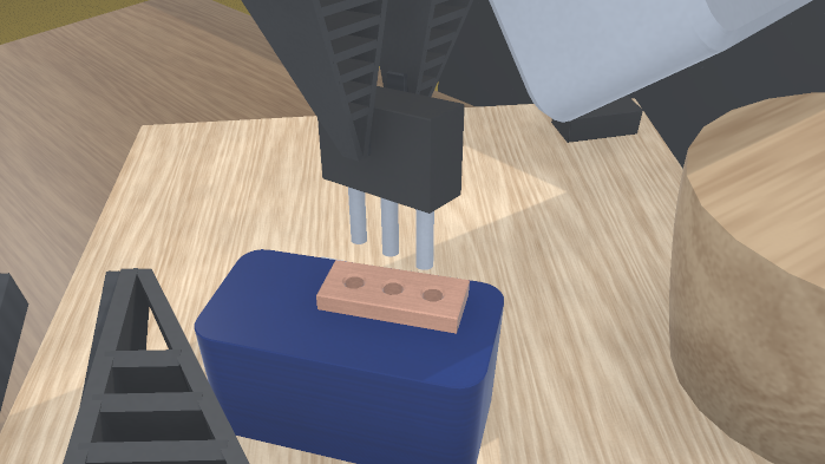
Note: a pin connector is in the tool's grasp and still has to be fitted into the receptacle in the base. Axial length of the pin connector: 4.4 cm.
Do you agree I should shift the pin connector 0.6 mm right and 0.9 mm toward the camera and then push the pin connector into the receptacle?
No. That move goes the wrong way. Tilt the pin connector's top 7 deg toward the camera, pivoting on its leading end. Roll it 25 deg counterclockwise, as seen from its top. Shift the pin connector 0.6 mm right and 0.9 mm away from the camera. Then slide it straight in.
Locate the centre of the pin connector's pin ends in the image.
(390, 252)
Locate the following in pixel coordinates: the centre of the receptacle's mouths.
(393, 287)
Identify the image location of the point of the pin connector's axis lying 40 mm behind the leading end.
(387, 112)
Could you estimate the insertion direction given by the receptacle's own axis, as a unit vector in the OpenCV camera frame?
[0.07, 0.73, 0.68]
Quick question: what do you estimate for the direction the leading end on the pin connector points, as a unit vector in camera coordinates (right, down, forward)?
[0.07, 0.81, 0.59]
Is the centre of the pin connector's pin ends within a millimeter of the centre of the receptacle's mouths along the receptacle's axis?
No
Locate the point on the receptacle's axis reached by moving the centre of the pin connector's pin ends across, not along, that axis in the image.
(392, 250)
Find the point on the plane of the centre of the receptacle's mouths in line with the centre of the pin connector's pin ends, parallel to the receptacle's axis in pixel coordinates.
(391, 289)
